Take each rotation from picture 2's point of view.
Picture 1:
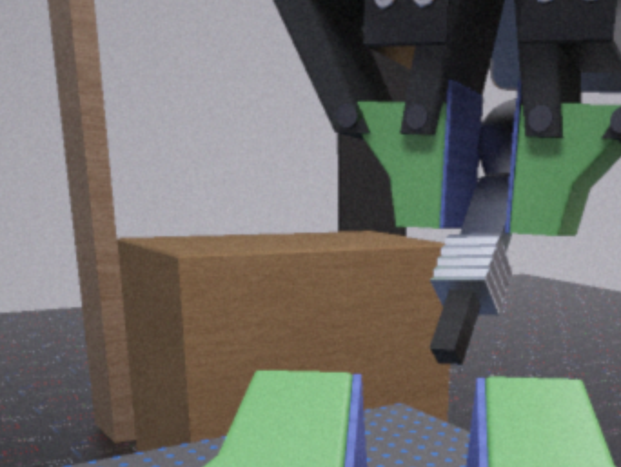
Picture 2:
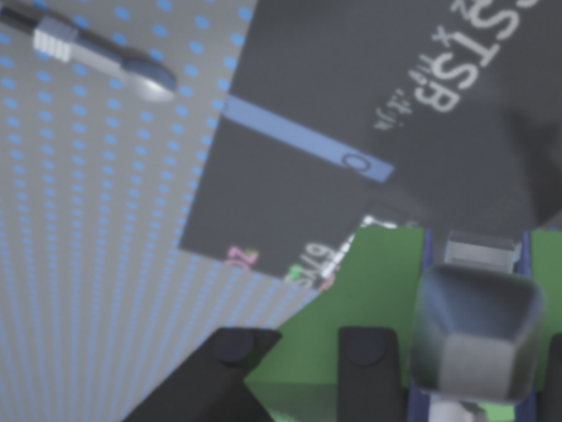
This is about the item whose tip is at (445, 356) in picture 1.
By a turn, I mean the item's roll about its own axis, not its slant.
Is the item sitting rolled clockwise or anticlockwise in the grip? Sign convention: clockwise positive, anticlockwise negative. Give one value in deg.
7.5
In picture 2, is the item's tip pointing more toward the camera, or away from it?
away
